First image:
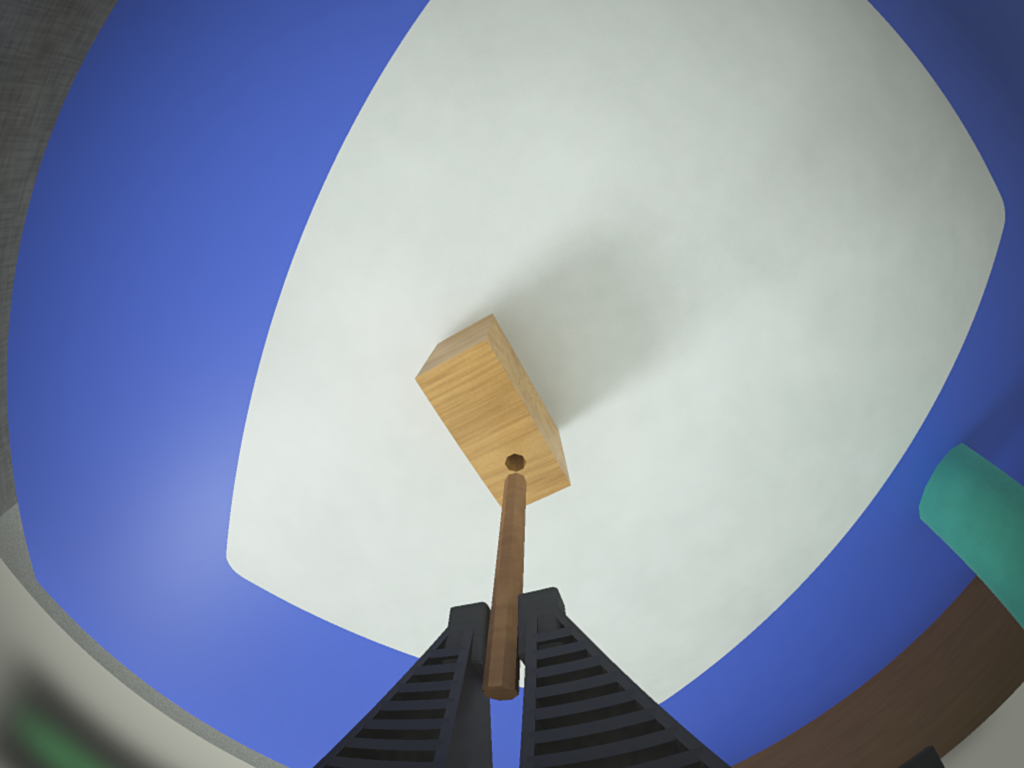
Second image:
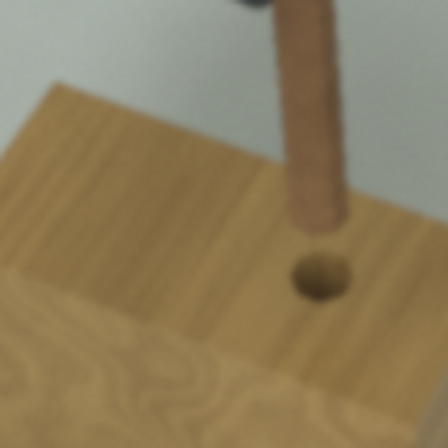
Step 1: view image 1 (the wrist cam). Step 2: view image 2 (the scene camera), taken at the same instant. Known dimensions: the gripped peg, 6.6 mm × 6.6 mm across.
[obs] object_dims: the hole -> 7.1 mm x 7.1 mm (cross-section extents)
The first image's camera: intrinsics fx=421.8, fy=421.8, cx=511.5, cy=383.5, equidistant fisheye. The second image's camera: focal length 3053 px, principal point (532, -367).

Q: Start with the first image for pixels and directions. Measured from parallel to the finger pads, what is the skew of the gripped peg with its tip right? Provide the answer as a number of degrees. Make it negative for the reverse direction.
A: 2.9

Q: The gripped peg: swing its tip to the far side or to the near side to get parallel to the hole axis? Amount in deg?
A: Far side, 1.5°

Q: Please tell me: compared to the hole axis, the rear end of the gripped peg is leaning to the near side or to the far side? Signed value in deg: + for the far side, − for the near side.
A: 1.5

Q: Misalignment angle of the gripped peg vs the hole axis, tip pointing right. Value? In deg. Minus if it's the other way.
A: 2.6
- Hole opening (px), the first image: (515, 462)
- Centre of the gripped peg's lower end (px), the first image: (515, 481)
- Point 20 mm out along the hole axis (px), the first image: (515, 495)
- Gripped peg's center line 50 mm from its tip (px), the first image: (507, 600)
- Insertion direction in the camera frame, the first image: [0.00, -0.34, 0.94]
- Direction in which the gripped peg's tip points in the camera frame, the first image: [0.05, -0.37, 0.93]
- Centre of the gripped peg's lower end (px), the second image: (319, 212)
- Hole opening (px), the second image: (321, 276)
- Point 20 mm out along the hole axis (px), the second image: (317, 164)
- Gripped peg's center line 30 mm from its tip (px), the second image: (306, 44)
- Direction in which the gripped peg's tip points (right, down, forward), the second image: [0.00, 0.73, 0.69]
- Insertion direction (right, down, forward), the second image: [-0.02, 0.76, 0.65]
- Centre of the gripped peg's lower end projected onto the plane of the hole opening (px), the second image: (322, 277)
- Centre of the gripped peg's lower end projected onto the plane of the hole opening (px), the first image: (515, 463)
